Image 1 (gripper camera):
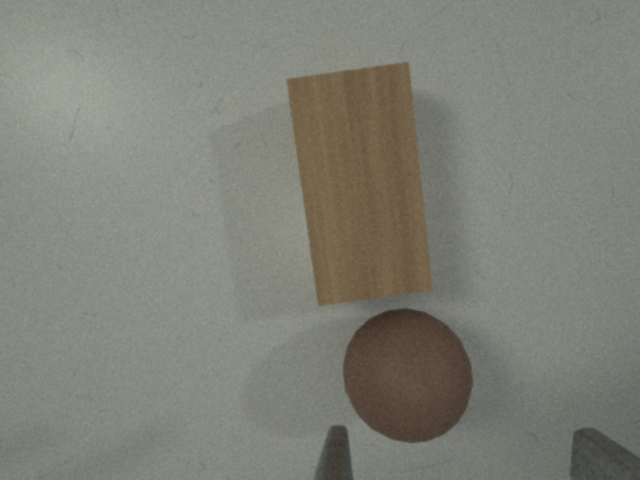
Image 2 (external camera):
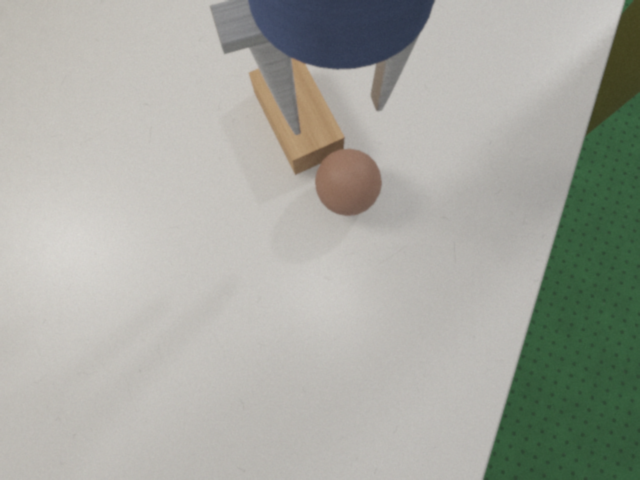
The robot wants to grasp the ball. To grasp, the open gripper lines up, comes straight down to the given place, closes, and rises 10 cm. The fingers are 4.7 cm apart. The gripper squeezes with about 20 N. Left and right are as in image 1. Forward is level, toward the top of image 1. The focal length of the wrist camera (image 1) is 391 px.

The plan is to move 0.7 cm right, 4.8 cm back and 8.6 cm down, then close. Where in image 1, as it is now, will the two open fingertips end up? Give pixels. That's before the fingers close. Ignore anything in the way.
(348, 426) and (454, 427)

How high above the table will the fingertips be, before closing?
1.4 cm

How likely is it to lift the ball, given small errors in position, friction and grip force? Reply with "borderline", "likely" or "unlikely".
unlikely

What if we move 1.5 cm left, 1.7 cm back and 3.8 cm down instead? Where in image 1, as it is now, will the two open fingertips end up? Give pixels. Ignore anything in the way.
(288, 423) and (440, 424)

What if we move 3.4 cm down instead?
(338, 377) and (497, 378)
